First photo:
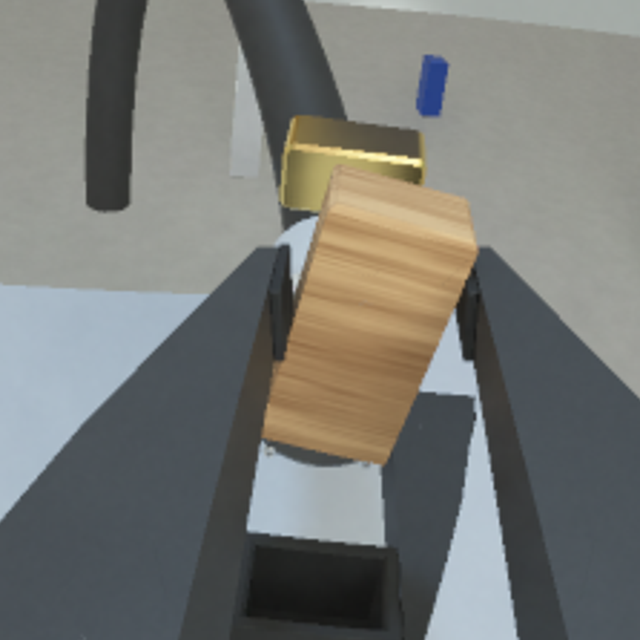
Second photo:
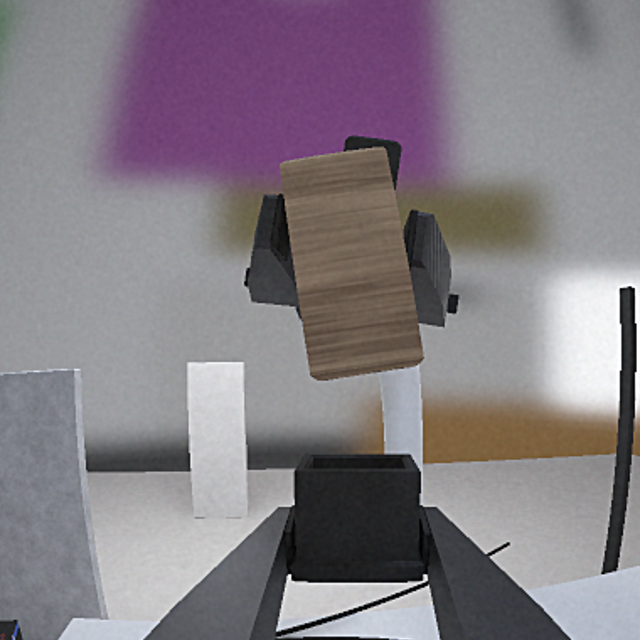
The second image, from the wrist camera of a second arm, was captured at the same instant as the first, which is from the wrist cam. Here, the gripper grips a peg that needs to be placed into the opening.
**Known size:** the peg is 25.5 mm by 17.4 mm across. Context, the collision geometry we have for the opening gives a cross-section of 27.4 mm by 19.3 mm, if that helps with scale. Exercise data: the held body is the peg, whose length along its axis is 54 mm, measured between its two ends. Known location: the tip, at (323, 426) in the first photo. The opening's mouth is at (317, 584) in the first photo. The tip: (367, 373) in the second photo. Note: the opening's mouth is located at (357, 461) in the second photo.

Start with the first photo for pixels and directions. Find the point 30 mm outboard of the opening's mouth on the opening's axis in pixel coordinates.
(332, 487)
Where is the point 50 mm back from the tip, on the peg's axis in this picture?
(397, 222)
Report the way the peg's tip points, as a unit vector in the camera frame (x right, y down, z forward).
[-0.29, 0.87, 0.39]
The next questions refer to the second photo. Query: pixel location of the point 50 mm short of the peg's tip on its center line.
(336, 181)
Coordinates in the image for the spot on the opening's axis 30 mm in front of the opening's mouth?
(357, 357)
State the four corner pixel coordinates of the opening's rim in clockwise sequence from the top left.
(313, 455), (401, 455), (407, 468), (306, 468)
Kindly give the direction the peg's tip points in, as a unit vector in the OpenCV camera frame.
[0.16, 0.98, 0.10]
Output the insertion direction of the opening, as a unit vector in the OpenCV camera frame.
[0.00, 0.99, 0.14]
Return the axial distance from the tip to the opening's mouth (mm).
25.8 mm
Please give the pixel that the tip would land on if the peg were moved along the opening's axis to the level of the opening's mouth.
(367, 478)
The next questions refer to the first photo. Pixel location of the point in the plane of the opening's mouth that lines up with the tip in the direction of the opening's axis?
(311, 509)
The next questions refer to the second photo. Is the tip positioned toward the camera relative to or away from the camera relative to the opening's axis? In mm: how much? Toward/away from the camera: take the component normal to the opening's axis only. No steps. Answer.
Toward, 21.4 mm
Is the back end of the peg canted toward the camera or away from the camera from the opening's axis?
Away
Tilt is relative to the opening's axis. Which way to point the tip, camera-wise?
Away from the camera.
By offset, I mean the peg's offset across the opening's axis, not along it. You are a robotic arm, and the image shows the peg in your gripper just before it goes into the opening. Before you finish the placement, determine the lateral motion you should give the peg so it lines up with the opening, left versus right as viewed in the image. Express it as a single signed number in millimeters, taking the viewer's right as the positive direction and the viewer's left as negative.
-2.6 mm
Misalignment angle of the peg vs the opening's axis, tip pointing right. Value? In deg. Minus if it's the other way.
9
